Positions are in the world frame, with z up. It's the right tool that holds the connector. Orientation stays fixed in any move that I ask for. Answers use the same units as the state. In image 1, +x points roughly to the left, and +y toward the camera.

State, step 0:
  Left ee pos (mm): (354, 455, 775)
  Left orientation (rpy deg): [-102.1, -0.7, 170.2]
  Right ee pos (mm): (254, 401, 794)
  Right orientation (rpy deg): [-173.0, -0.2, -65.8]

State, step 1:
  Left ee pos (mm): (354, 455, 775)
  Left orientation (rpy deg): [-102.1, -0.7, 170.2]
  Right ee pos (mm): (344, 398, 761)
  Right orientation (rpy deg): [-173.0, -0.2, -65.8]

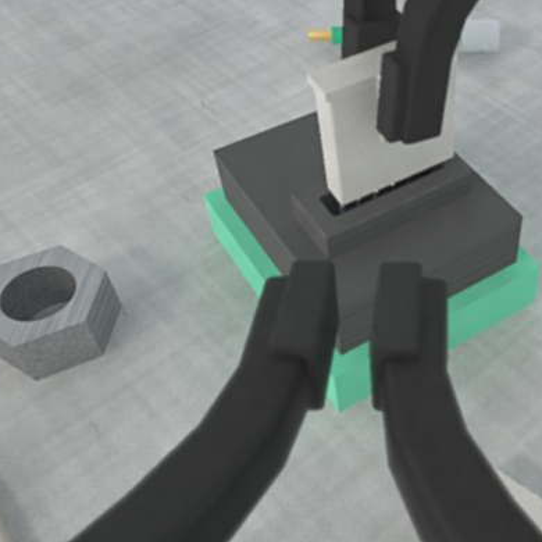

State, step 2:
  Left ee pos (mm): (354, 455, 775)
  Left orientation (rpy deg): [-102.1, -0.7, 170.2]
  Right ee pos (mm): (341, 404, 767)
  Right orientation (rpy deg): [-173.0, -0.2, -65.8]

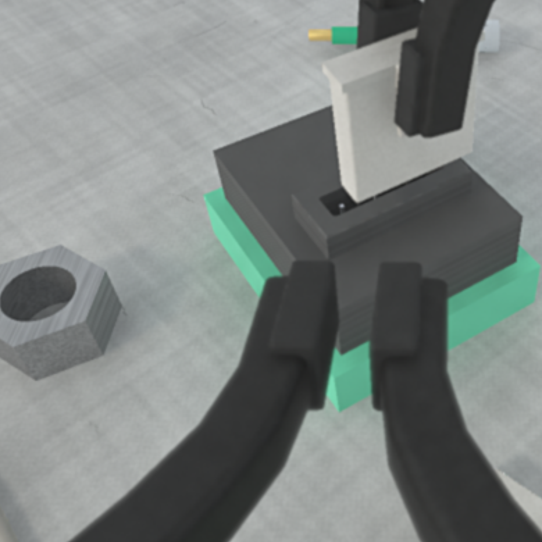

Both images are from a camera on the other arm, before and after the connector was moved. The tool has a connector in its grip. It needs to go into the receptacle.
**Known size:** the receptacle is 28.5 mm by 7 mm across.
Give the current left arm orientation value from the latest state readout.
[-102.1, -0.7, 170.2]
